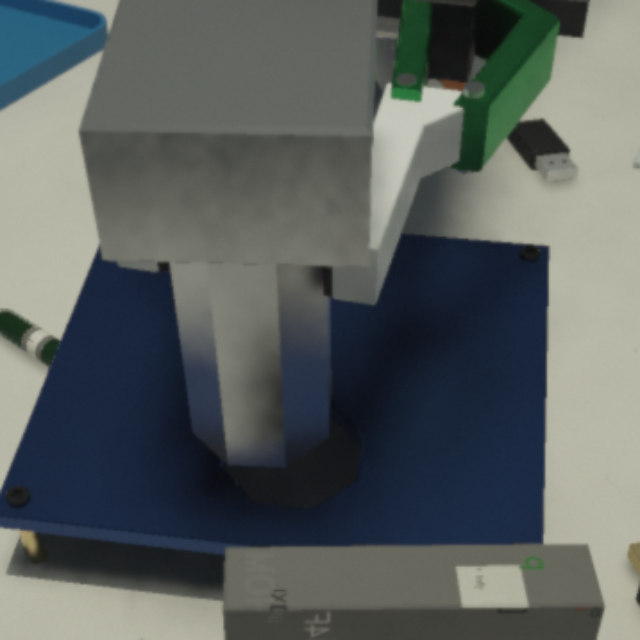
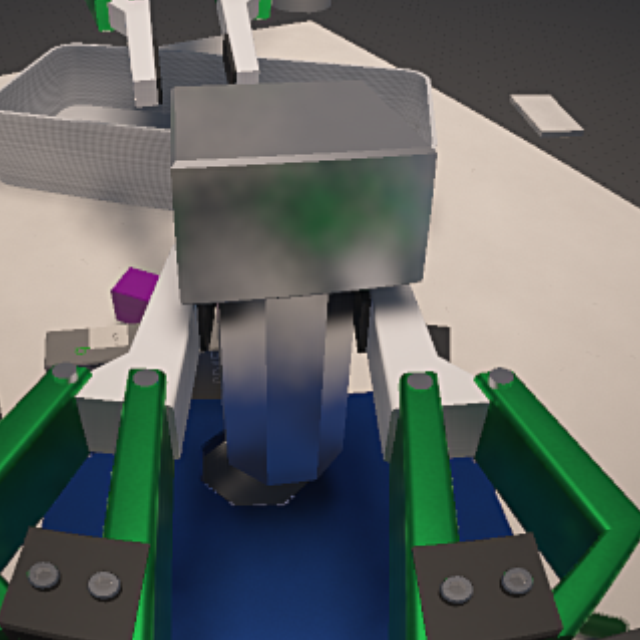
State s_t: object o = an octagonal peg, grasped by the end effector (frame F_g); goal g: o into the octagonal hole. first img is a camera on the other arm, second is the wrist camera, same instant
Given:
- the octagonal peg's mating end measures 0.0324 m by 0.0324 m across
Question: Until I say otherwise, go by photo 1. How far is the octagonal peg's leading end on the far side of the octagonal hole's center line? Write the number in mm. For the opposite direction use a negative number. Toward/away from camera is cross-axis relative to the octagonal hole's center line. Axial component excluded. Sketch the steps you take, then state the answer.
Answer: Photo 1: tip at (262, 413), octagonal hole at (293, 450)
Photo 2: tip at (282, 441), octagonal hole at (256, 461)
Let g be the gap along the axis, d the offset away from photo 1's camera, and s the offset to the right in photo 1
s ≈ -6.9 mm
In photo 1 it looks 9.1 mm out along the axis: 0.63 g + 0.78 d + 0.01 s = 9.1
In photo 2 it looks 6.0 mm out along the axis: 0.64 g - 0.74 d - 0.18 s = 6.0
Solving: g = 10.9 mm, d = 3.0 mm
=> 3.0

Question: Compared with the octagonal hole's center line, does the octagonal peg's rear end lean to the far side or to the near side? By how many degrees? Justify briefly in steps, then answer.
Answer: If it were straight, the octagonal peg would be seen about 41° from end-on
It's seen about 41° from end-on
Its rear end leans 41 - 41 = 0°
=> 0°
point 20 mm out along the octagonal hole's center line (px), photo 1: (291, 396)
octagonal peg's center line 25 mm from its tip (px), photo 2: (282, 379)
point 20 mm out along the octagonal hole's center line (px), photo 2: (255, 417)
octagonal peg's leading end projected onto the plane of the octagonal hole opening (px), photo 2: (281, 464)
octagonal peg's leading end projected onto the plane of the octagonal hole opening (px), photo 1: (264, 442)
